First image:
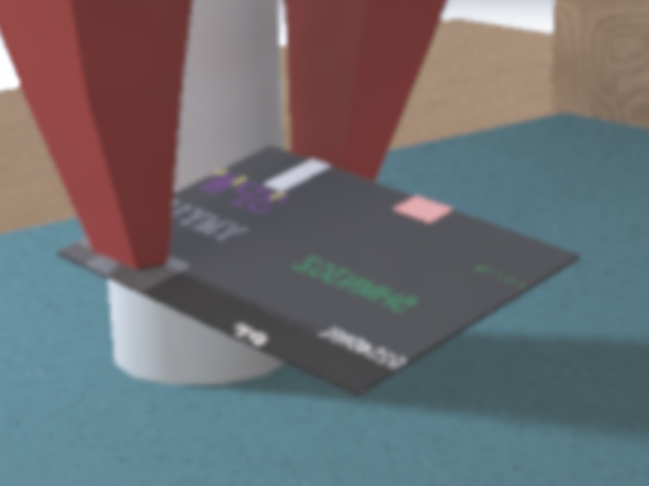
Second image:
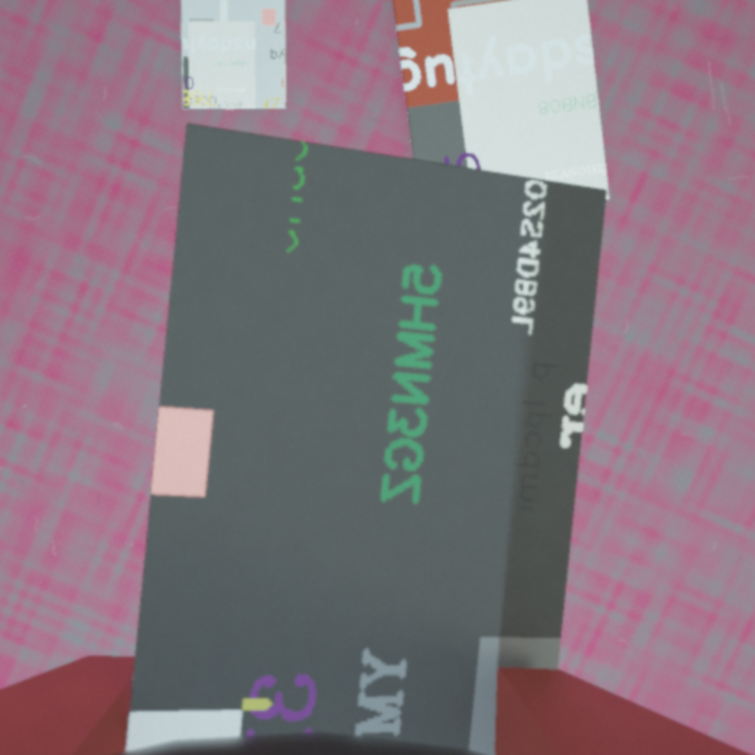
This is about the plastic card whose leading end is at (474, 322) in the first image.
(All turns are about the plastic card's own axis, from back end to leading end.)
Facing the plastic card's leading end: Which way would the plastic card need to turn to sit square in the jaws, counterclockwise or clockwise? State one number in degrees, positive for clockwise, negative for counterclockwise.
16

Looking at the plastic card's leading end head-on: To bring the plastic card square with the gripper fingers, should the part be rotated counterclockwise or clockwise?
clockwise

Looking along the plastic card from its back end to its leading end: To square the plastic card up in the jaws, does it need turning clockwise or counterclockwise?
counterclockwise

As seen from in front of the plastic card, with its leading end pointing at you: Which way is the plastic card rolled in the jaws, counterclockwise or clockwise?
counterclockwise

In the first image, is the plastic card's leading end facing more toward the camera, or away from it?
toward
